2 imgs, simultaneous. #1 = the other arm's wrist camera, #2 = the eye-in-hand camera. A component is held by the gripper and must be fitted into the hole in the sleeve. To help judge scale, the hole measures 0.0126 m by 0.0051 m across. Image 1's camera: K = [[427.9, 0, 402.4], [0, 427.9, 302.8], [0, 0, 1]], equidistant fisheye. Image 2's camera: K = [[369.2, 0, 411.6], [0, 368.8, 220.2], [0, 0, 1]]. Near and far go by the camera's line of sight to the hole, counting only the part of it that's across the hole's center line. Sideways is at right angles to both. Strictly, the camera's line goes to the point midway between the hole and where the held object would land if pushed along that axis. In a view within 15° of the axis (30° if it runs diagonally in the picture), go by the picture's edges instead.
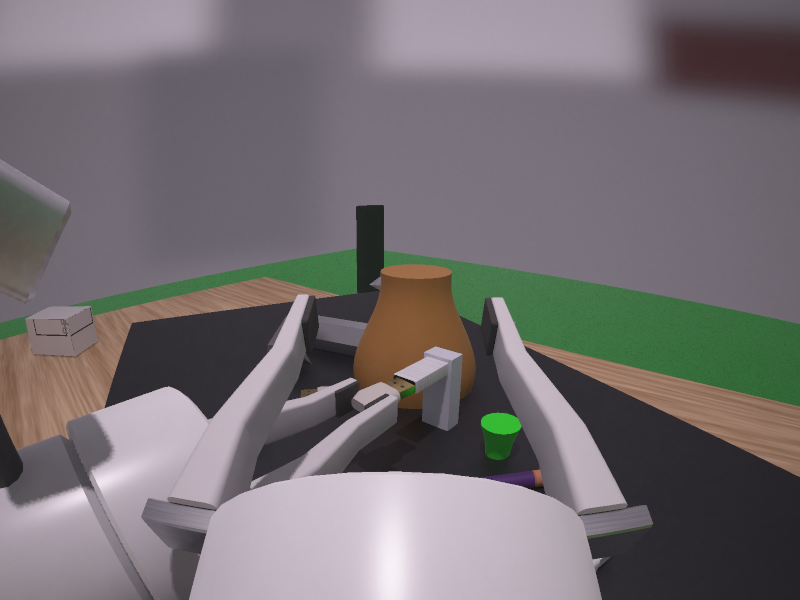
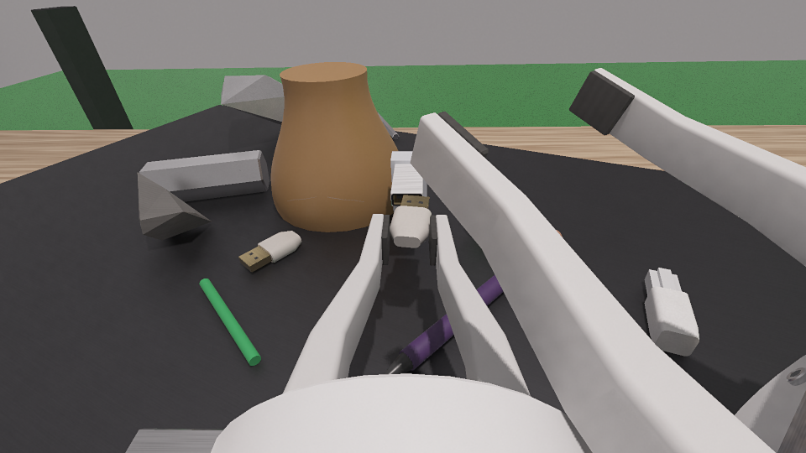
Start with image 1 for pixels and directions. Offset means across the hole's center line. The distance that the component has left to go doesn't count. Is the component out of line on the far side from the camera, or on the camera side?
On the camera side, 5 mm.

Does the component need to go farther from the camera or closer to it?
Farther from the camera, by 5 mm.

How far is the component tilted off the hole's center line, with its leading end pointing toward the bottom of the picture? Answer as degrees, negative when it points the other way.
4

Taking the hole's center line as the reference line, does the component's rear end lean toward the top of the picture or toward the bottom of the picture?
Up

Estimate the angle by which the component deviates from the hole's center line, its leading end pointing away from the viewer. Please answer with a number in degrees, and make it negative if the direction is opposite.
-4

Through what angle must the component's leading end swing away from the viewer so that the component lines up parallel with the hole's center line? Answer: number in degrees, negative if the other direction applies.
4
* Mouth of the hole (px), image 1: (404, 384)
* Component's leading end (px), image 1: (406, 385)
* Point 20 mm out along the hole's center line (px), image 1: (379, 397)
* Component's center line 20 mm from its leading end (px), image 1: (377, 398)
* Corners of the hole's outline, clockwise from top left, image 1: (395, 376), (414, 383), (413, 391), (395, 384)
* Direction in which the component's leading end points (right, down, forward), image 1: [0.70, -0.19, 0.69]
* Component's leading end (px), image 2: (416, 199)
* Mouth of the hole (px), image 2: (406, 199)
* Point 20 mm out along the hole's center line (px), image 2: (405, 224)
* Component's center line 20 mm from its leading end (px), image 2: (410, 224)
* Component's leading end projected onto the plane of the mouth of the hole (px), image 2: (416, 195)
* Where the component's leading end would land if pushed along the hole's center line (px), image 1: (411, 382)

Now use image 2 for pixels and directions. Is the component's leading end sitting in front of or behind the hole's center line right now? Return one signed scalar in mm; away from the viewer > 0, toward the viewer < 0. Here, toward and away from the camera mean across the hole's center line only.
-3

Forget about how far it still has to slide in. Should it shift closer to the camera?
No
